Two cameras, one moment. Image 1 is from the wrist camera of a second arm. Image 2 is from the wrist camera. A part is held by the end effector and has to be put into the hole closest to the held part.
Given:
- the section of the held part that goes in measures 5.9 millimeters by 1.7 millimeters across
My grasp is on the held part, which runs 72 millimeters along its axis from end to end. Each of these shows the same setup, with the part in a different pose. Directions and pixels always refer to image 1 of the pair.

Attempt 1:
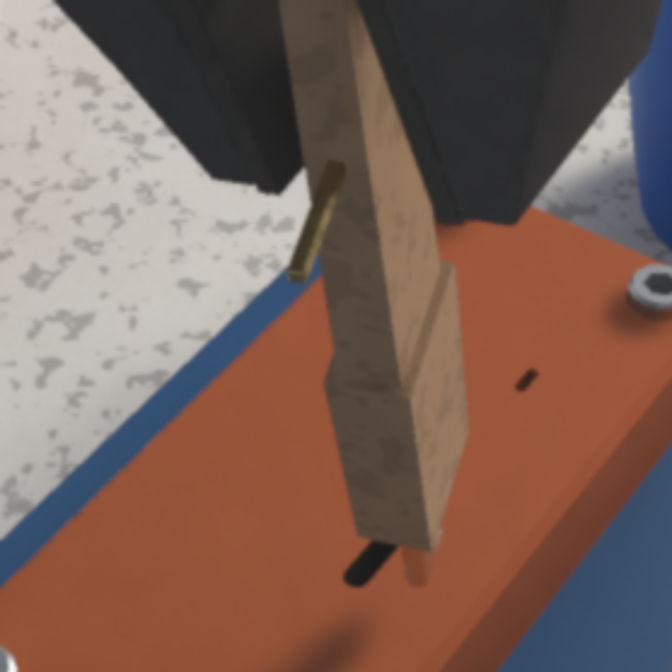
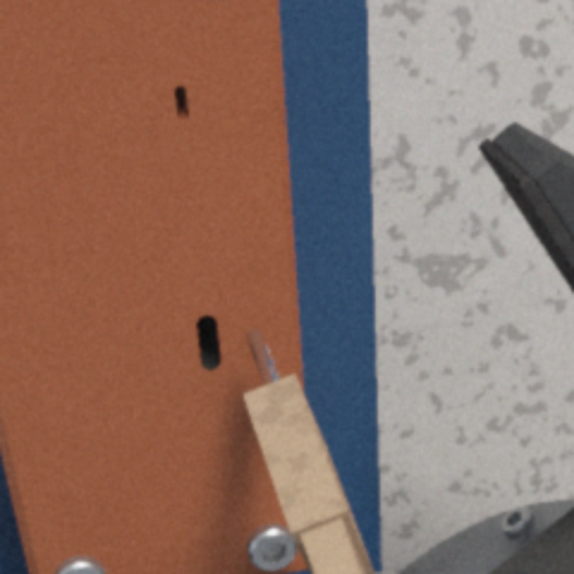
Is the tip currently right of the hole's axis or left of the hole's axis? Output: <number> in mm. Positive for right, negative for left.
4.3

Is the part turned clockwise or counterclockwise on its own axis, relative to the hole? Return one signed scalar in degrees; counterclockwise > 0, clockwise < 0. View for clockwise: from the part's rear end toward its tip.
17

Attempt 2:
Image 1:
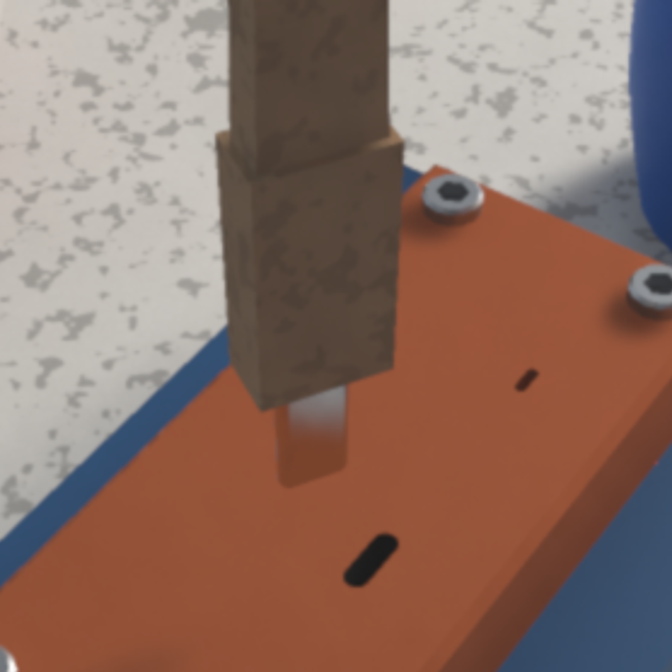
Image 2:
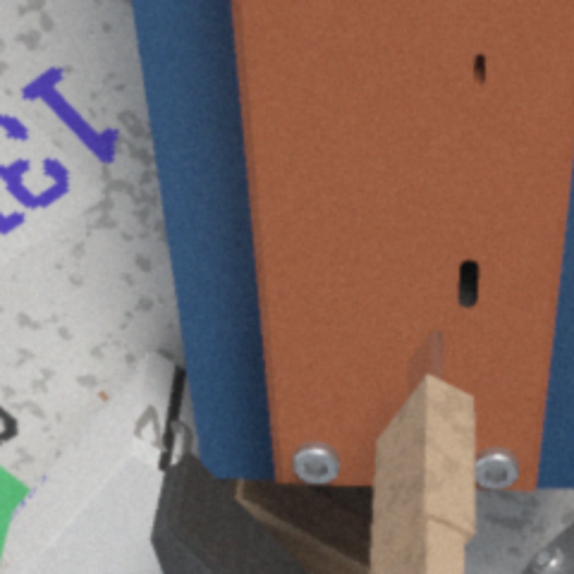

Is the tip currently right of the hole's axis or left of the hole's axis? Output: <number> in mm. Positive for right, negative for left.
-4.6

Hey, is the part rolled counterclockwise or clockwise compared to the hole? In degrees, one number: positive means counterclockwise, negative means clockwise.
-30

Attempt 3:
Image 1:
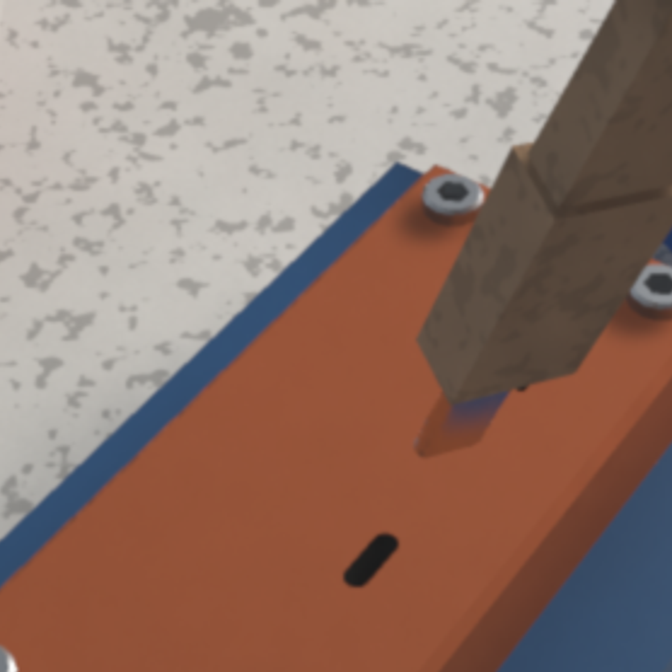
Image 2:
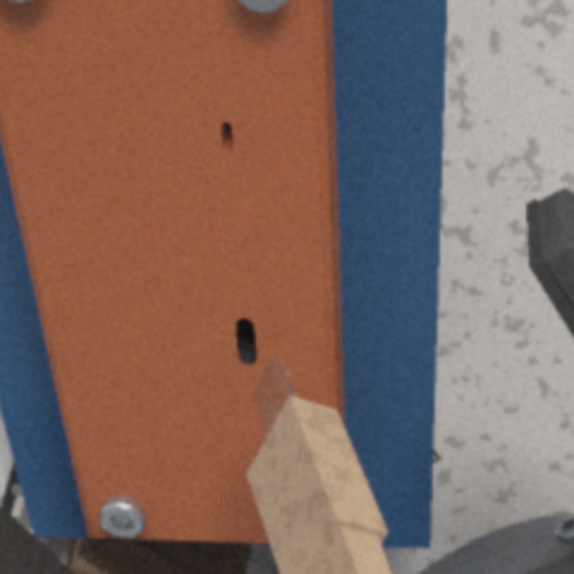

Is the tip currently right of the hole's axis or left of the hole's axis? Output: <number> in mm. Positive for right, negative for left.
5.5

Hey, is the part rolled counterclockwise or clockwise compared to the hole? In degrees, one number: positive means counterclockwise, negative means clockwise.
-29
